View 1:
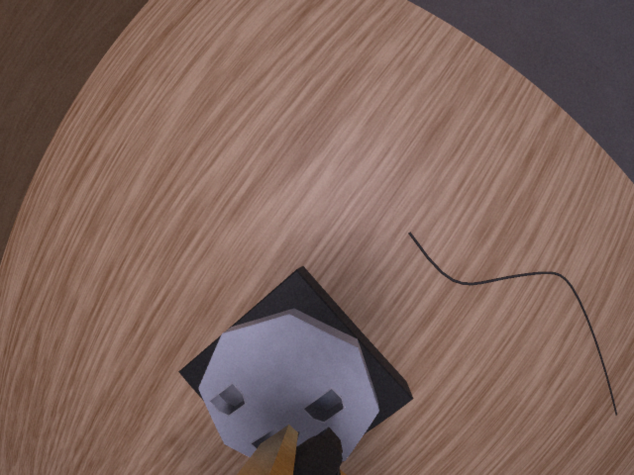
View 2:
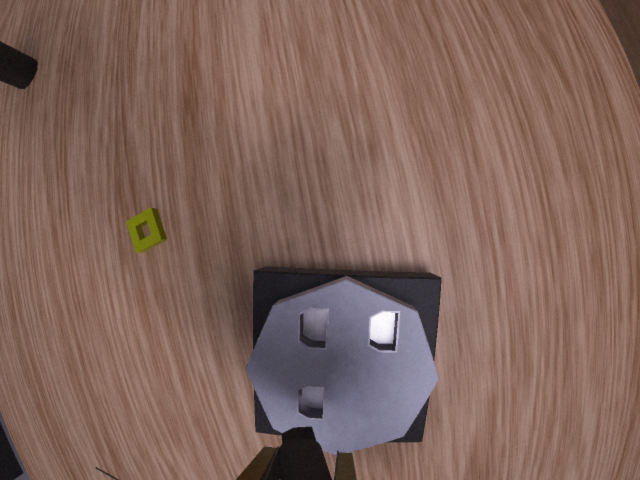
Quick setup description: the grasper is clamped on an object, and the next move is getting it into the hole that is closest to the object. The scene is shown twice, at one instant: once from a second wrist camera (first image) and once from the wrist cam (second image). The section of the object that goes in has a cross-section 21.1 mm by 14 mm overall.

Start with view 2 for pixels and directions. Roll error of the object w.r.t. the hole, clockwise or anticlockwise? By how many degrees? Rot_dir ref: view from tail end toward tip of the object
1.5° anticlockwise
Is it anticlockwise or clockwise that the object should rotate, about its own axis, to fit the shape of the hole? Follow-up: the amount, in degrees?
1.5° clockwise
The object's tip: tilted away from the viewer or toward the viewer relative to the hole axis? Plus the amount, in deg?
4.1° away
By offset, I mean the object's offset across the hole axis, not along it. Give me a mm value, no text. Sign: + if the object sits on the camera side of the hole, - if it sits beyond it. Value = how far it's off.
-1.0
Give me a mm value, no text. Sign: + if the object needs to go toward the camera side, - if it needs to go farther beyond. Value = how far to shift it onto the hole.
1.0
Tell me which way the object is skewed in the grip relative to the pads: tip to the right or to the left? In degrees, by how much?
15.6° left
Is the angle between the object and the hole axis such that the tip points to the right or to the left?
left
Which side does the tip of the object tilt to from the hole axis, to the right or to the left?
left
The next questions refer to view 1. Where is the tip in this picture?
(321, 448)
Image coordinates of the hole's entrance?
(325, 407)
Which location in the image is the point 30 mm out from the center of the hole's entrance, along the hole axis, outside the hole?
(321, 433)
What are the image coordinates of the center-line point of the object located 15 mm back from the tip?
(312, 461)
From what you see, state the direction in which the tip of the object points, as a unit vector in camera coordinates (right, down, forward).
[0.27, 0.21, 0.94]
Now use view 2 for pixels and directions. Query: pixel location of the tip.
(297, 445)
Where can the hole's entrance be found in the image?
(310, 402)
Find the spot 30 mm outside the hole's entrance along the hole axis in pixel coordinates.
(303, 428)
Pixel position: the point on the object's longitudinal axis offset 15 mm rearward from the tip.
(300, 463)
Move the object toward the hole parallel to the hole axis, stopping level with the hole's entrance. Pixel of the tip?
(309, 403)
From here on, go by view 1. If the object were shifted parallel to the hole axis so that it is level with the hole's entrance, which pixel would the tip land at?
(327, 407)
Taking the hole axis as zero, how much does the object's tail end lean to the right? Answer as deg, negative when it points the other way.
-12.0
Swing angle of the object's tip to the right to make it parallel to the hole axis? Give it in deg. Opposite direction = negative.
-12.0
